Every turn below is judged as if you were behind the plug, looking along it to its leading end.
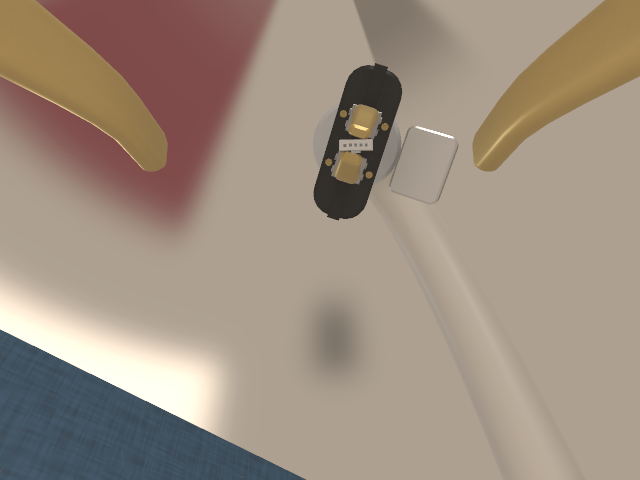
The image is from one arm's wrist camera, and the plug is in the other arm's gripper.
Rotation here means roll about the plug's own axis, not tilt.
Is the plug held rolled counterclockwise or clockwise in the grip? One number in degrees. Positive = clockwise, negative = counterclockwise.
18.1
